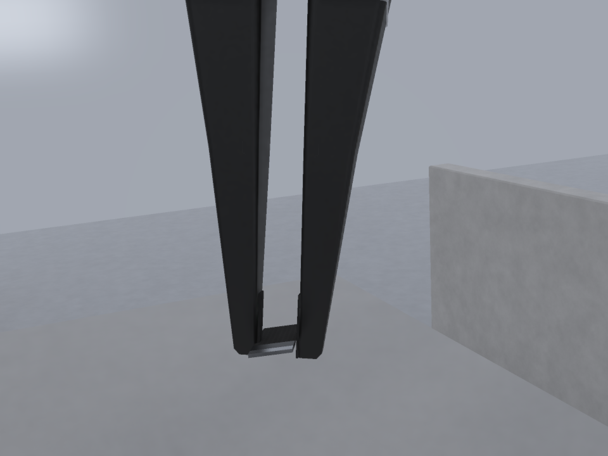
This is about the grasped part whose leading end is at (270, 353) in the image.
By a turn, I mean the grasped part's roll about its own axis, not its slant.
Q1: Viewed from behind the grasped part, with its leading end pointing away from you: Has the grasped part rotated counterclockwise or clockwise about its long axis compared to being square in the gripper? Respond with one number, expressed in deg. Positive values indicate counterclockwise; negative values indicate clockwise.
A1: -10.3
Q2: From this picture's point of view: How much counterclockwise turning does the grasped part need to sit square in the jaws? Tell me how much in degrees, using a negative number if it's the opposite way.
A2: -10.3
